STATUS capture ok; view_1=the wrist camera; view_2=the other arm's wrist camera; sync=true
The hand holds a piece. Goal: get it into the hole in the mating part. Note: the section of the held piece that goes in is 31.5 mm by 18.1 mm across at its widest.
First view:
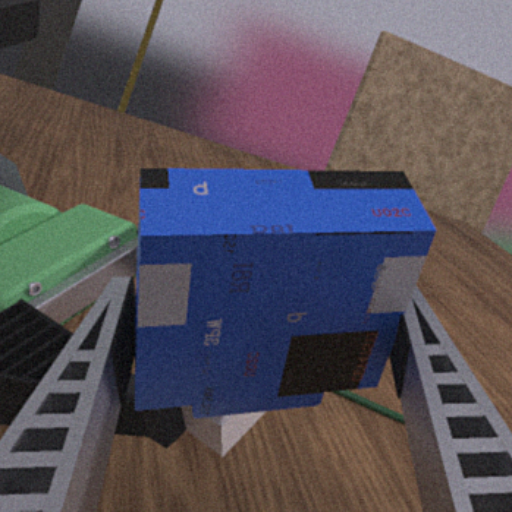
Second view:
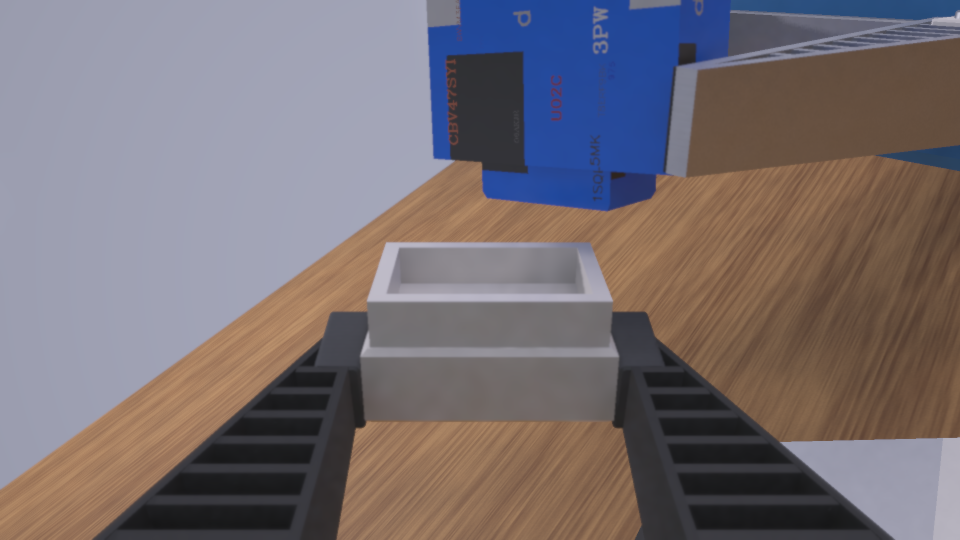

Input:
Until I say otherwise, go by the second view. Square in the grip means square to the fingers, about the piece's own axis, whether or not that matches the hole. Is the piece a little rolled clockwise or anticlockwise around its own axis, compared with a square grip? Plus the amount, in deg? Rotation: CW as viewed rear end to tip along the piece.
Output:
anticlockwise, 10°

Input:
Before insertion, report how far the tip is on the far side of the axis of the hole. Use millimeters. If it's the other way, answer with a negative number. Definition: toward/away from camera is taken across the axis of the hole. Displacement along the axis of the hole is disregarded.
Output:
23

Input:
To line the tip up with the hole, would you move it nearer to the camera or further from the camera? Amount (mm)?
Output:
nearer, 23 mm

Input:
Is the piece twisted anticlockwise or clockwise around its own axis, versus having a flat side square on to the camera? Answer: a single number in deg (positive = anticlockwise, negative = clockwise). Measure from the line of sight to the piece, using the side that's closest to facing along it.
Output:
-34

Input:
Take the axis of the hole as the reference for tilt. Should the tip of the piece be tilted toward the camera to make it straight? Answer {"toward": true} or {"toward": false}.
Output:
{"toward": false}

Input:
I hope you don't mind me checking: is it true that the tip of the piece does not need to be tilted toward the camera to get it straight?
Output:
Yes

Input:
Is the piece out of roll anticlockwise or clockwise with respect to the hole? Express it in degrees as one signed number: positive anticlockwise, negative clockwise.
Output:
-41

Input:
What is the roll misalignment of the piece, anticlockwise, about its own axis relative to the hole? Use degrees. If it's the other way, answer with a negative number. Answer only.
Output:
-41

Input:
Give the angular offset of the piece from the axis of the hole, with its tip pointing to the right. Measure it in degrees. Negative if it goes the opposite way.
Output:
2

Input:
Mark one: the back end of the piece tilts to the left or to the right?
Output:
left
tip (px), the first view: (252,382)
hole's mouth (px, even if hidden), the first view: (233,325)
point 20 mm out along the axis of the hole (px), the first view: (232,273)
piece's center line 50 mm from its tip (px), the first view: (281,236)
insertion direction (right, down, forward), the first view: [-0.06, 0.86, 0.51]
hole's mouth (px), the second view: (488,269)
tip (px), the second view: (567,198)
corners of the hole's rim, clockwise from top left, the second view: (399,247), (577,247), (593,294), (386,294)
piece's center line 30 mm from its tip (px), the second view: (567,50)
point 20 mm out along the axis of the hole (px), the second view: (489,164)
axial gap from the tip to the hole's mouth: 7 mm
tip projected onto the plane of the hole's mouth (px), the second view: (565,229)
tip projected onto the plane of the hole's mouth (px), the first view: (252,400)
